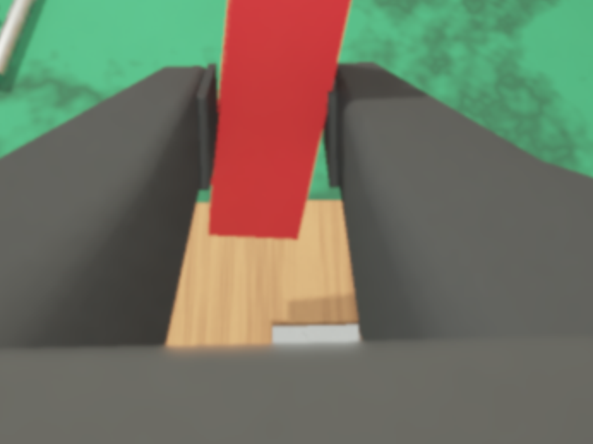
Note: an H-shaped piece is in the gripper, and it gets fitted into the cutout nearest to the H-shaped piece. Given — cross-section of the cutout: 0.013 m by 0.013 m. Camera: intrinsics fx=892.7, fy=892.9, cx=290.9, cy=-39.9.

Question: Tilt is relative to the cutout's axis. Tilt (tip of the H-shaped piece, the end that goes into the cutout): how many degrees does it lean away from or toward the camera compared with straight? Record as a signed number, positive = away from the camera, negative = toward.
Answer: -2°

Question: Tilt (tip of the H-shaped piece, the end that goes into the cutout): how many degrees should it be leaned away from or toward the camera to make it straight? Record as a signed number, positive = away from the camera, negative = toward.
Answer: 2°

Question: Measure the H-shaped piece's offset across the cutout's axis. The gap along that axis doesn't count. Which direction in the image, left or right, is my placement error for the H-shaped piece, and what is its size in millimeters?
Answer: Left, 8 mm

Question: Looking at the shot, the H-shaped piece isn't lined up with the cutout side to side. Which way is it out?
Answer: Left

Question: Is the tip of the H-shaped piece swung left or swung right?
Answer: It's swung left.

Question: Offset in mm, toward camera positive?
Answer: -16 mm
